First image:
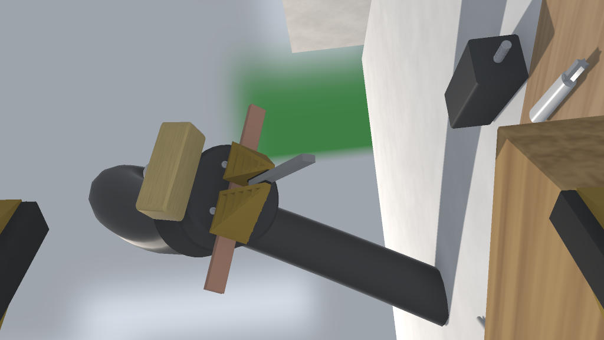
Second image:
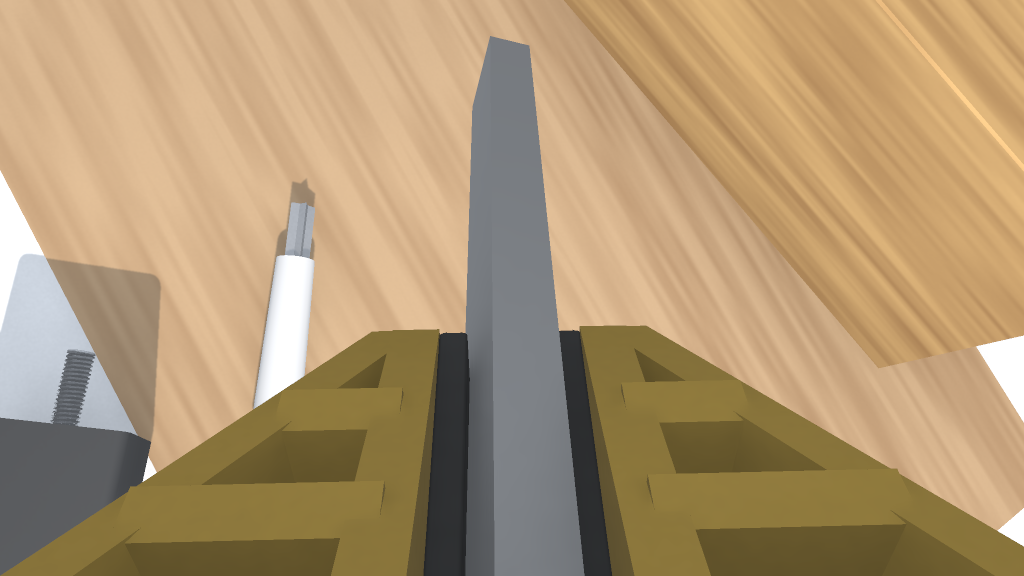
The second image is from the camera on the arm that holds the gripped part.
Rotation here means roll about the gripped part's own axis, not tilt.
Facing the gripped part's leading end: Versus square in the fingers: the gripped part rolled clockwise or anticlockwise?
anticlockwise

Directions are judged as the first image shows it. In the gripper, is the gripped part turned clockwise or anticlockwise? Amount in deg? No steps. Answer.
15° anticlockwise
